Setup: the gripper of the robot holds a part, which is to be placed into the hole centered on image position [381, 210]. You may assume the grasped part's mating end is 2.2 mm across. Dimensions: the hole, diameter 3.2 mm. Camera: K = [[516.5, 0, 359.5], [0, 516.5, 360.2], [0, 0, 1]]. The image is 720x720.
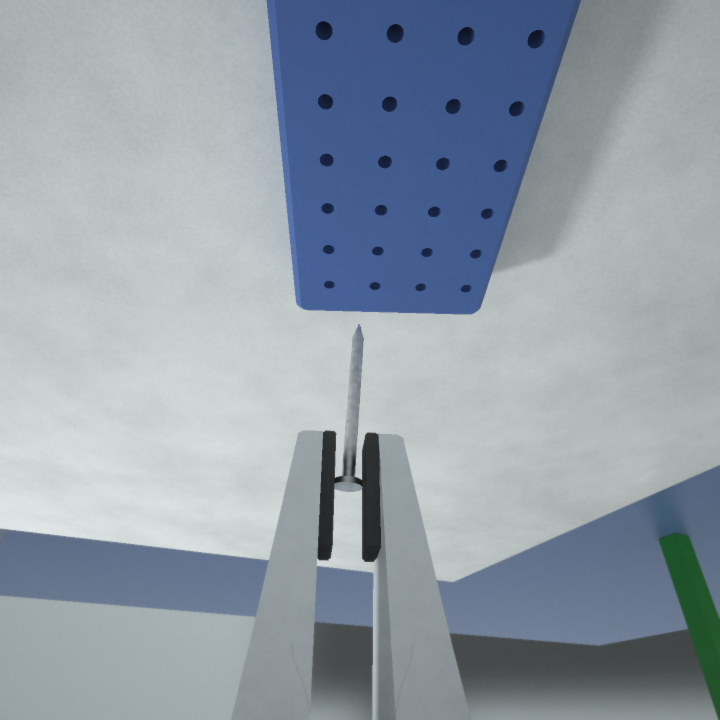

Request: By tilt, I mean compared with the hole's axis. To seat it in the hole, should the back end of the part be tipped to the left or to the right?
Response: right
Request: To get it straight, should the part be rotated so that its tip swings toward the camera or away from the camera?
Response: Away from the camera
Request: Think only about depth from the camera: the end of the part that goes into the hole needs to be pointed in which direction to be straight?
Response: Away from the camera
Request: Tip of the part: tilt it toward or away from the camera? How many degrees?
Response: Away, 4°
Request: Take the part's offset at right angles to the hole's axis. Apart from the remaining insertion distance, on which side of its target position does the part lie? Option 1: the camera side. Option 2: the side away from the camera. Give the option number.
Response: 1
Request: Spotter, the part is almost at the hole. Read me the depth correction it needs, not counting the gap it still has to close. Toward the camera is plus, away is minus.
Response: -4.7 mm
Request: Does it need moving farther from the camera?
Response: Yes.
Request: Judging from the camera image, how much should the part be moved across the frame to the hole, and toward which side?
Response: 5.0 mm toward the right
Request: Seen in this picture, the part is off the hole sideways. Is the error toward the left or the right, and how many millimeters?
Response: Toward the left, 5.0 mm
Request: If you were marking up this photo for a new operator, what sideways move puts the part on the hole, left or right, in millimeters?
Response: Right, 5.0 mm
